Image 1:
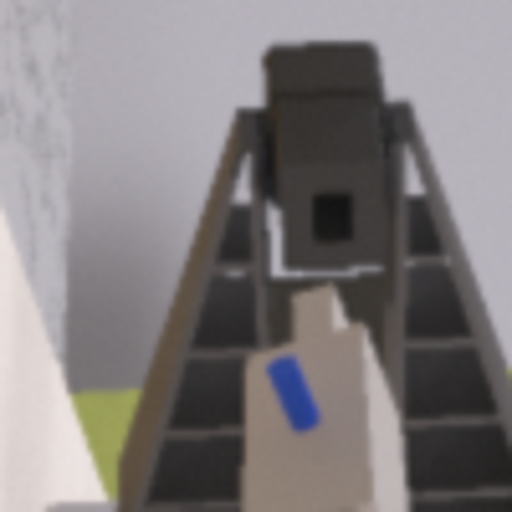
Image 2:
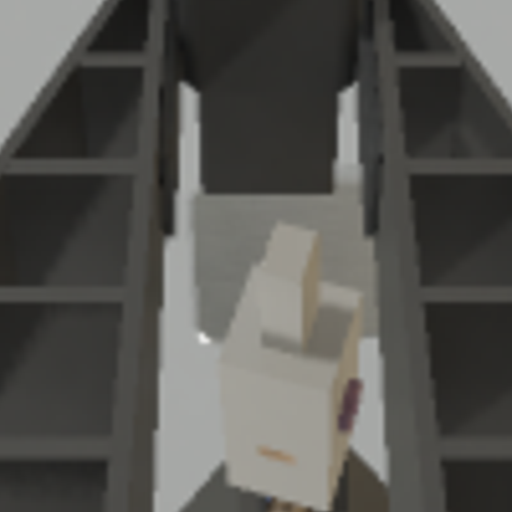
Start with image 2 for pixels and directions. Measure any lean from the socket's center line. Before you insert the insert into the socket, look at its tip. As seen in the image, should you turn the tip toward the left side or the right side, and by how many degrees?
The right side, 1.5 degrees
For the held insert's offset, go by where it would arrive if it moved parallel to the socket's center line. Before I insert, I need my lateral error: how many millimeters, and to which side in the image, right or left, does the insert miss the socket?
2.6 mm, right
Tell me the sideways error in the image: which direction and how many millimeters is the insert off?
Right, 2.6 mm
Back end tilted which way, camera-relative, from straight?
Away from the camera.
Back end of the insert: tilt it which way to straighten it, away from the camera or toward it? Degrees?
Toward the camera, 2.4°
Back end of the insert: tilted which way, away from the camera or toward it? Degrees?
Away from the camera, 2.4°
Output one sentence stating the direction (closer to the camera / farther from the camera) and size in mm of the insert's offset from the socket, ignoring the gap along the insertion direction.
The insert is 2.2 mm closer to the camera.
